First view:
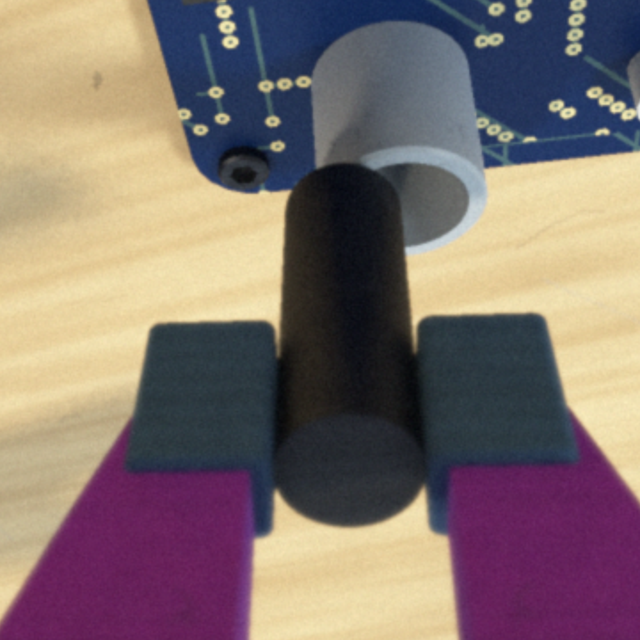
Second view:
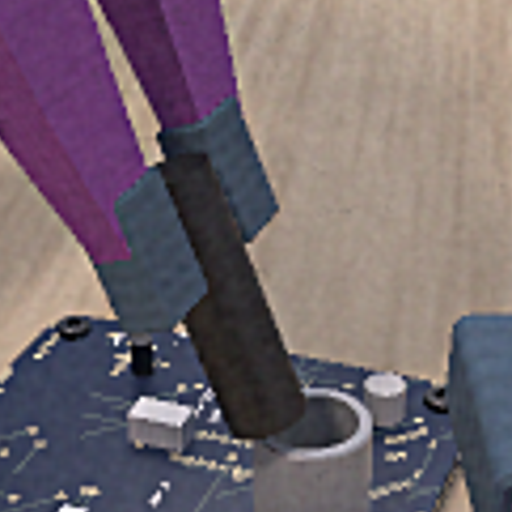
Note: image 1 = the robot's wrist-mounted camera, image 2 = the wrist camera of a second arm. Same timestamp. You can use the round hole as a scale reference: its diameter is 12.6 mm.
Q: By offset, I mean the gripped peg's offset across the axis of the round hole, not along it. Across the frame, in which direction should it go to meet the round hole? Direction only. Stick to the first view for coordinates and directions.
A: right

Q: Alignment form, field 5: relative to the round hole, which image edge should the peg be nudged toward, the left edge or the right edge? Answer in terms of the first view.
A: Right edge

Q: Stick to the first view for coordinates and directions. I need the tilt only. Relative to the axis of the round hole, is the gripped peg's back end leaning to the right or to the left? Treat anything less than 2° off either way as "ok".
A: ok

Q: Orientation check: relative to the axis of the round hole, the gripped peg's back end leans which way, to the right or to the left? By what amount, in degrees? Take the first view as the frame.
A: 1° left

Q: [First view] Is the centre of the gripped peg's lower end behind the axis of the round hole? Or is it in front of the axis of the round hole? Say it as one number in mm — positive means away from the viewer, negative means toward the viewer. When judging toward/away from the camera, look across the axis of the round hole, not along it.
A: -4.0

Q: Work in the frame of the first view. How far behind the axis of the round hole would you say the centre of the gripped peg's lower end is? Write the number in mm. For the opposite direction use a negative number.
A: -4.0

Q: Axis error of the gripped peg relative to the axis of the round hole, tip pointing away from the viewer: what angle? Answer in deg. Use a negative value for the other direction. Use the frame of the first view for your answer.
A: 20

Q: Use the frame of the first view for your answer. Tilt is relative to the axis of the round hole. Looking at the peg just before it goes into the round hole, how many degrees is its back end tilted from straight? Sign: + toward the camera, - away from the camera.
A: +20°
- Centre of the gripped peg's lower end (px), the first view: (343, 214)
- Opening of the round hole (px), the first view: (403, 207)
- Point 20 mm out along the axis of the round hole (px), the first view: (422, 385)
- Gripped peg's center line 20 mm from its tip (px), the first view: (346, 344)
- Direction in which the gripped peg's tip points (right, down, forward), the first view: [0.03, -0.62, 0.79]
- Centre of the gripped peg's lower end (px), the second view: (268, 417)
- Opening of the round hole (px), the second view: (312, 420)
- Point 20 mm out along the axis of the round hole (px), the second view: (312, 288)
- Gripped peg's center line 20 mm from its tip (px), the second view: (212, 280)
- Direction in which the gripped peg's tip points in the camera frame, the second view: [0.39, 0.83, 0.39]
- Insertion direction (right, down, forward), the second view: [0.08, 0.83, 0.56]
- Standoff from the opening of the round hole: 3.4 mm
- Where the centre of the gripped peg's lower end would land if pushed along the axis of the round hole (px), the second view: (268, 438)
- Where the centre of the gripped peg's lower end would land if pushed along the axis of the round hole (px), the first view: (340, 186)

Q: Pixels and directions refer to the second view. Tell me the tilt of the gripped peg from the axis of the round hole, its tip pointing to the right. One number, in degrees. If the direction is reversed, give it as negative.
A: 19

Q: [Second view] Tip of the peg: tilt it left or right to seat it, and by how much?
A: Left by 19°
